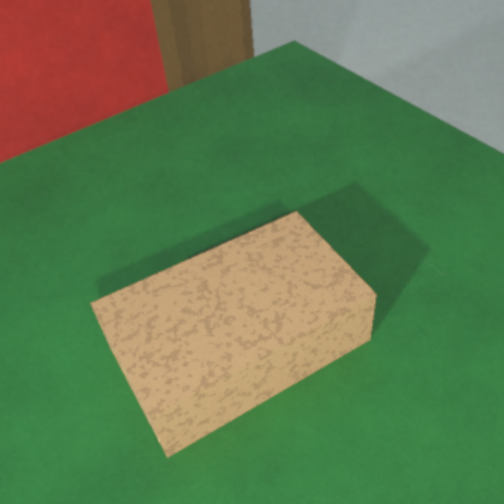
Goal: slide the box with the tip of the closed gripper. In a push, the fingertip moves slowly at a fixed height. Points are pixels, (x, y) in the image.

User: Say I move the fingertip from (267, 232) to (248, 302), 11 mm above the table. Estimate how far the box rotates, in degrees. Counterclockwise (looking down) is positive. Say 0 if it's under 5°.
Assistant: -17
